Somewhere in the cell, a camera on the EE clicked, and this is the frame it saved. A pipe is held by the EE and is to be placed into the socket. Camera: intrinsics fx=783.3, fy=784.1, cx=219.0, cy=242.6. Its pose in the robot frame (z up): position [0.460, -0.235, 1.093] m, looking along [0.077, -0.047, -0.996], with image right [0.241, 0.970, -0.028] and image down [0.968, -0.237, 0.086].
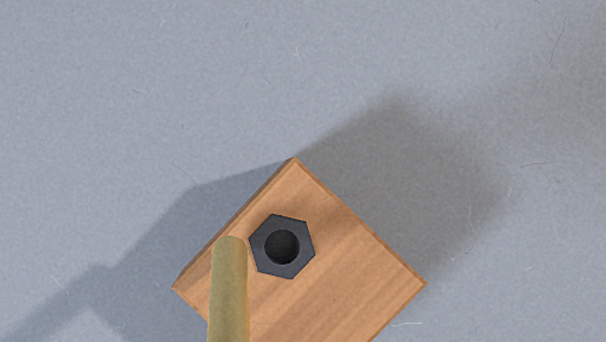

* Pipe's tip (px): (229, 251)
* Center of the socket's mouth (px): (282, 247)
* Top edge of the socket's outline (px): (282, 229)
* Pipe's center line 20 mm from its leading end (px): (229, 294)
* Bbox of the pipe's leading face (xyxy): [212, 235, 247, 267]
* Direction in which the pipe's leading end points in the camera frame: [0.02, -0.44, 0.90]
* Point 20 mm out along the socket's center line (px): (287, 255)
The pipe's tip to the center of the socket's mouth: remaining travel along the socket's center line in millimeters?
Unclear from nearly end-on: probably 3 to 23 mm. A side view would settle it.
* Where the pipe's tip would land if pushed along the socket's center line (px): (230, 248)
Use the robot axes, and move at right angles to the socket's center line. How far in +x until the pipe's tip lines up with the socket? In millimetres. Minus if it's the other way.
2.7
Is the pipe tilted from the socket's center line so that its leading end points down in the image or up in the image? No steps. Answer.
Up
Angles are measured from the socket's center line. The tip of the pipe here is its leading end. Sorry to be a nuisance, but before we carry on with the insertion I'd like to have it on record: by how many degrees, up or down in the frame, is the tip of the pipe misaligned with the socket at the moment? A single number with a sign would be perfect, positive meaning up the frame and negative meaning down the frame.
+21°
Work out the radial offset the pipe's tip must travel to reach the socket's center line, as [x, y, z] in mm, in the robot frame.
[2.7, 12.3, 0.0]
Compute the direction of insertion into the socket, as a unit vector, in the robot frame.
[0.00, 0.00, -1.00]
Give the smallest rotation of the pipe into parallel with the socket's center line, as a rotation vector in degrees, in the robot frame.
[-5, -21, 0]
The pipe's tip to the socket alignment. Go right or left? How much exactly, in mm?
Right, 12.6 mm
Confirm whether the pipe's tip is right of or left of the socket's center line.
Left
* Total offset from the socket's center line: 12.6 mm
